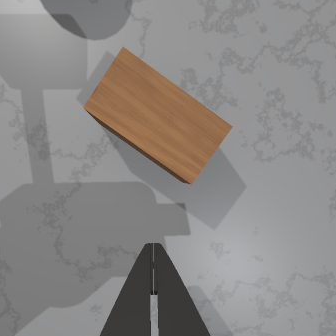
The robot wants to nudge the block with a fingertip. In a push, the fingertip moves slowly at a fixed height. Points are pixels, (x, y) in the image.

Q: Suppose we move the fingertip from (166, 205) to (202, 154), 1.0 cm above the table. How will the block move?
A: It slides, and turns counterclockwise by about 25° (seen from above).
